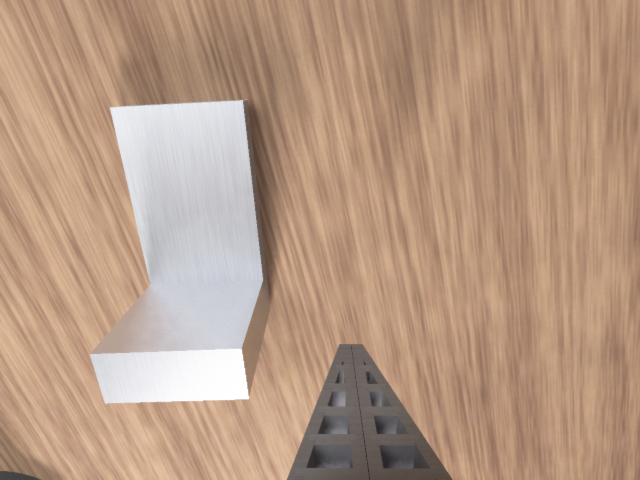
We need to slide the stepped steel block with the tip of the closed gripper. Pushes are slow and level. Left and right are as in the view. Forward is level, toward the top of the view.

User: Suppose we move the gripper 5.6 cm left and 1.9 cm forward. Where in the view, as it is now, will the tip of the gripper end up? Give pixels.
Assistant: [200, 307]

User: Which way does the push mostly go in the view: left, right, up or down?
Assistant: left

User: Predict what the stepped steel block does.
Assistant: It slides along with almost no turn.

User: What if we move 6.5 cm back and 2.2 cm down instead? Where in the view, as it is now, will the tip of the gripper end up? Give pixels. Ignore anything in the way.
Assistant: [344, 431]

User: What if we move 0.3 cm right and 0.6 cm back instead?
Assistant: [358, 362]

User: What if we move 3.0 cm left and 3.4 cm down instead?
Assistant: [281, 304]
